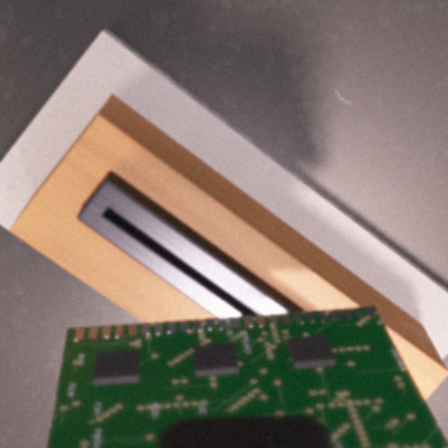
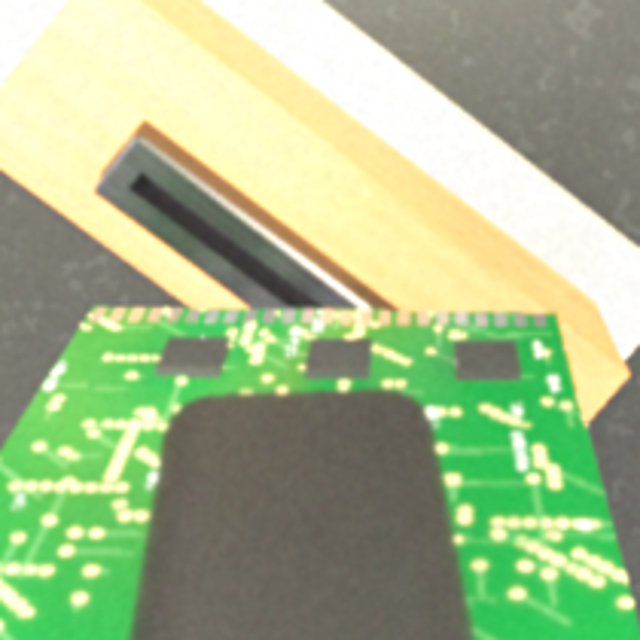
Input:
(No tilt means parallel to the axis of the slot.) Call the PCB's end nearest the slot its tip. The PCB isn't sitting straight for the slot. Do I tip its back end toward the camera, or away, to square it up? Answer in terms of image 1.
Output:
Toward
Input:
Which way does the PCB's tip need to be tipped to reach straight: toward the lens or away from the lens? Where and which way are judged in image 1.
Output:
Away from the lens, by 3°.
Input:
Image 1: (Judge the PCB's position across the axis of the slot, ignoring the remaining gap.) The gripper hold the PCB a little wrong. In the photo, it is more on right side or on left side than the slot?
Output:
Left side
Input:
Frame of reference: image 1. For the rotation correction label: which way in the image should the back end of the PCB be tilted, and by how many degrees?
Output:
Left, 4°
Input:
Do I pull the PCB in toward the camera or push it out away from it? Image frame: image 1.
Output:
Pull it in toward the camera, 2.0 mm.
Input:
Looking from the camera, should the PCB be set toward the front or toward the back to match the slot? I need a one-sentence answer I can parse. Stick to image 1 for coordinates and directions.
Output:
It should be set toward the front.
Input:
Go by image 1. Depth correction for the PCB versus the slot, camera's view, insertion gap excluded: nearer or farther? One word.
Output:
nearer
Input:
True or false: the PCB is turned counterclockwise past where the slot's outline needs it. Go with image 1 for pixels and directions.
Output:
True
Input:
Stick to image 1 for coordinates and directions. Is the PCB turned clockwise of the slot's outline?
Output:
No.
